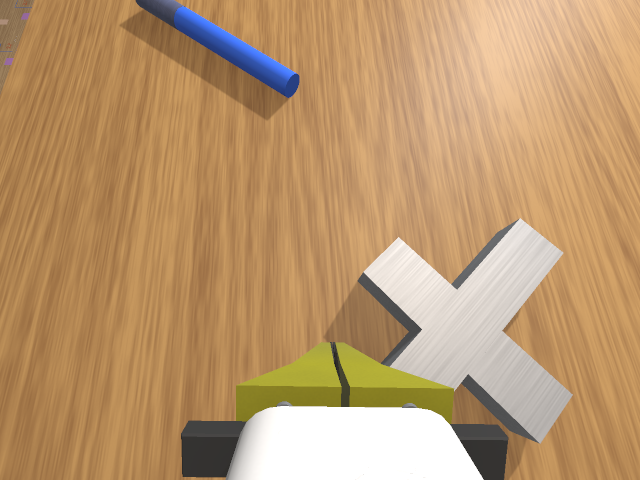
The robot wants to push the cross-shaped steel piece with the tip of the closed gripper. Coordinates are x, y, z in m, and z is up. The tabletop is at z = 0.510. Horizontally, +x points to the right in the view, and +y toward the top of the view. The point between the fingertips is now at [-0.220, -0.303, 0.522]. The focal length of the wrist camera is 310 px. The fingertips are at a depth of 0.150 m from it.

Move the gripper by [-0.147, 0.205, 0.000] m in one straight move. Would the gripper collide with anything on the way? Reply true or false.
false

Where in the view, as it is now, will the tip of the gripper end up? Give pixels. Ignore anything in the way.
[115, 31]

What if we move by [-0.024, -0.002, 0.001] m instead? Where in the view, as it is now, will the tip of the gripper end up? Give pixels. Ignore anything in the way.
[283, 353]

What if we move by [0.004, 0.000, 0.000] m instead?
[341, 347]

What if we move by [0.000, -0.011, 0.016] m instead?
[335, 376]
